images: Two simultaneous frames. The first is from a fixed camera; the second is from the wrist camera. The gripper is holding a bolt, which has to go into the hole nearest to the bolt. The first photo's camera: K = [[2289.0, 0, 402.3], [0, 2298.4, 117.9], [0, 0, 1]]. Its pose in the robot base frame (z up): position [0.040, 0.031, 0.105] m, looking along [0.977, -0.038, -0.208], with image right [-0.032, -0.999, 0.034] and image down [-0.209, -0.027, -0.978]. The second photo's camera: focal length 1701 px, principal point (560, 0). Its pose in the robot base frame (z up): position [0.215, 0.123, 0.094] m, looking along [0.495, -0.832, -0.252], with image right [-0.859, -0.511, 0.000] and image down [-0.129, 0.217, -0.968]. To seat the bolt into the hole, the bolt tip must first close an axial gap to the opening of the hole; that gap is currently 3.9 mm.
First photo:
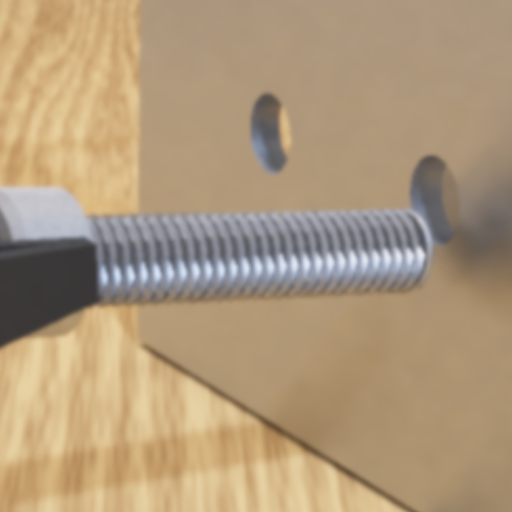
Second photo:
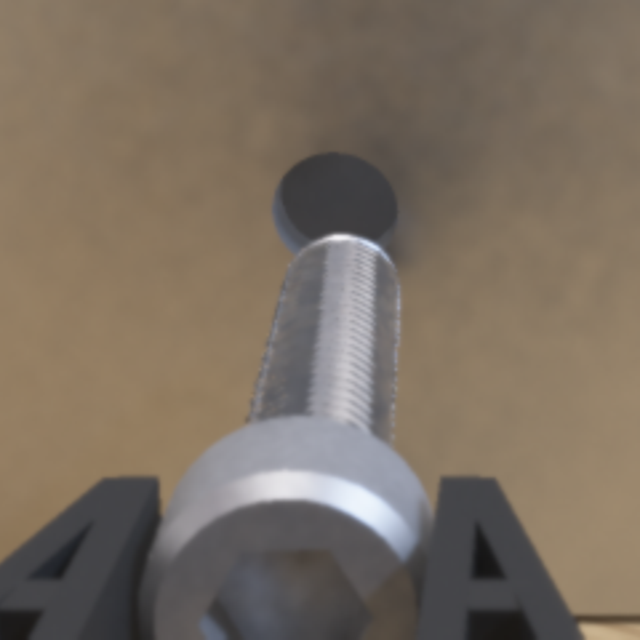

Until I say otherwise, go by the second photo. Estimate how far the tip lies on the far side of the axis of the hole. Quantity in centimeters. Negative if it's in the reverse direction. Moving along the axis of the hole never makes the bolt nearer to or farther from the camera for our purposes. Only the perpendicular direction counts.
+0.49
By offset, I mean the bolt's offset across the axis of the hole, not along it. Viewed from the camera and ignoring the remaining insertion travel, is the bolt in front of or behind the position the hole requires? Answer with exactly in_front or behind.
behind
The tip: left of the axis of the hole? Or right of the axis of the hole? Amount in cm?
Right, 0.25 cm
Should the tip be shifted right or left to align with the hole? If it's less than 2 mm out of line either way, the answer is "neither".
Left
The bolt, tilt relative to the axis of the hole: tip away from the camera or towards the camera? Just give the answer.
Away
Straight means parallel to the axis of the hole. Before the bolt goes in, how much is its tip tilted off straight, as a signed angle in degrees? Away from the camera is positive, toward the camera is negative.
+7.3°
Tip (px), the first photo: (409, 250)
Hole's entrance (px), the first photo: (434, 200)
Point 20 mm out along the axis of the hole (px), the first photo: (286, 218)
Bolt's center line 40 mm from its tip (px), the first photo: (111, 260)
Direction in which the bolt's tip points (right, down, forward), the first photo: [0.79, 0.01, 0.61]
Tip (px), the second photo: (341, 289)
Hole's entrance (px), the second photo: (335, 211)
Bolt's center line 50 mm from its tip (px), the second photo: (294, 575)
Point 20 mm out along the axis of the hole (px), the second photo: (300, 312)
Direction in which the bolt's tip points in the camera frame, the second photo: [-0.07, -0.14, 0.99]
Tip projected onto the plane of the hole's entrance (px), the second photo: (347, 270)
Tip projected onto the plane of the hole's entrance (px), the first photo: (437, 247)
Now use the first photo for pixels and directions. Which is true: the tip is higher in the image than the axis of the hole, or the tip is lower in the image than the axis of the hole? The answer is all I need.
Lower
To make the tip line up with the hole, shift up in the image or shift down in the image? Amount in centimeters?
Up, 0.54 cm
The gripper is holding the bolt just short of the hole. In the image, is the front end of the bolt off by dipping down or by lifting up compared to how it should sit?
down
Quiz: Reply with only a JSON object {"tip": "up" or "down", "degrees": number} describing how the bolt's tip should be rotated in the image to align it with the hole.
{"tip": "up", "degrees": 4.7}
